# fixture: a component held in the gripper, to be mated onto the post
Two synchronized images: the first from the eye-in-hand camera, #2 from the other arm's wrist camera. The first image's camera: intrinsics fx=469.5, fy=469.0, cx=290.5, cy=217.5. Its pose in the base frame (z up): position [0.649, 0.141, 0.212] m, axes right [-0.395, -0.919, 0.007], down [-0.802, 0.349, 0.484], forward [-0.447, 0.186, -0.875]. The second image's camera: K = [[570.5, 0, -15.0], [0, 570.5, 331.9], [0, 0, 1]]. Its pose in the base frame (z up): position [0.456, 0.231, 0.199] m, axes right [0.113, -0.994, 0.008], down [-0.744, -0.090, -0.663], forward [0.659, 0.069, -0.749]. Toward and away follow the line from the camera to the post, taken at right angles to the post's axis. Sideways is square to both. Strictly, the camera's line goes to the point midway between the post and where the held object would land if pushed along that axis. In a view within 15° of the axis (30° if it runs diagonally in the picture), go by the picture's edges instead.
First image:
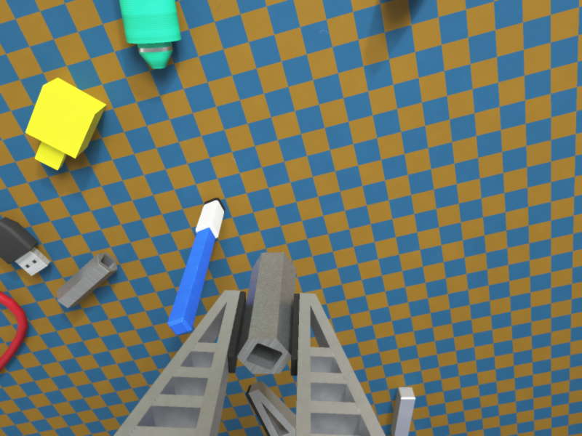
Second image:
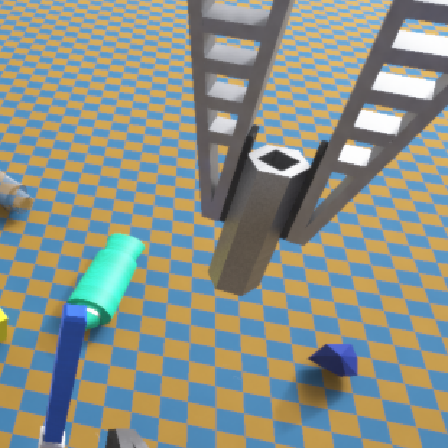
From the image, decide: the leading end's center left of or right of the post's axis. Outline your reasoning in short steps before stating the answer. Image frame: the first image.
Leading end at (274, 267), post at (179, 328)
Gap along the axis ≈ 4.1 mm
Pushed straight on, it lands at (274, 260)
Its miss has a component of 81.2 px right
Scale that way ≈ 3.09 px/mm
Offset = 81.2 / 3.09 = 26.3 mm
Answer: Right

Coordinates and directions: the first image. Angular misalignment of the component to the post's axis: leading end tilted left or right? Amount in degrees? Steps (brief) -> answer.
Leading end at (274, 267)
30 mm back along its center line: (266, 338)
If it were straight, that would be at (271, 337)
The difference has a component of 4.5 px left
At about 4.0 px/mm, that's 4.5 / 4.0 = 1.1 mm
Its rear end leans asin(1.1 / 30) = 2° that way, so its leading end points right
Answer: Right, 2 degrees

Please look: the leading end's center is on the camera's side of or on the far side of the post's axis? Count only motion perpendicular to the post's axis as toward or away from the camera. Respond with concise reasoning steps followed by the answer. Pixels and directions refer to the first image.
The first image: leading end at (274, 267), post at (179, 328)
The second image: leading end at (232, 279), post at (75, 310)
Let g be the gap along the axis, d the offset away from the first image's camera, and s the offset to the right in the first image
s ≈ 26.3 mm
In the first image it looks -23.9 mm out along the axis: 0.69 g + 0.72 d - 0.08 s = -23.9
In the second image it looks 15.3 mm out along the axis: 0.7 g - 0.63 d - 0.34 s = 15.3
Solving: g = 4.0 mm, d = -34.1 mm
Answer: Camera's side
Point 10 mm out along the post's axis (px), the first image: (172, 350)
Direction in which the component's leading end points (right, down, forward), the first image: [0.03, -0.50, 0.87]
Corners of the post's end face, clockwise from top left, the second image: (65, 302), (85, 304), (85, 318), (65, 317)
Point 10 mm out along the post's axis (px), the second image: (80, 283)
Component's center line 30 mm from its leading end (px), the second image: (269, 183)
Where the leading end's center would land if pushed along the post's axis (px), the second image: (227, 290)
